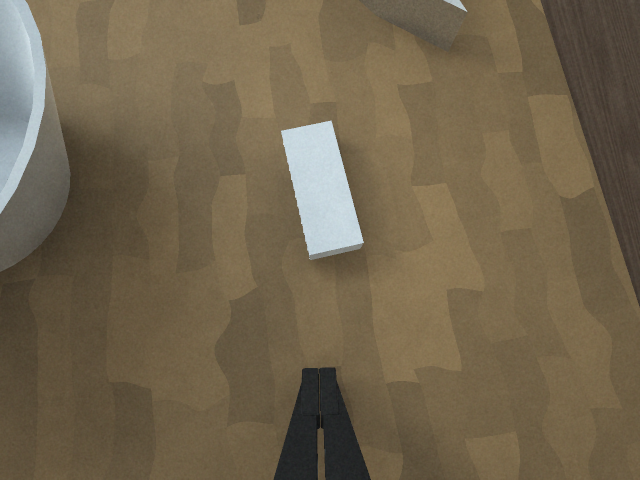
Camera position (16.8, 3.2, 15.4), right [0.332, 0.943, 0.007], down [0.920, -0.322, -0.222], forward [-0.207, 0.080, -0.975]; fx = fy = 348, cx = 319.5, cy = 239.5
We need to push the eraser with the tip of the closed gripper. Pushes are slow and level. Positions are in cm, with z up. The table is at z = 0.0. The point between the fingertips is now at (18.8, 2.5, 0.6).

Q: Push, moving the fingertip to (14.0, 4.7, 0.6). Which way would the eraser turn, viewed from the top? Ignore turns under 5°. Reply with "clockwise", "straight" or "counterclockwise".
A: straight
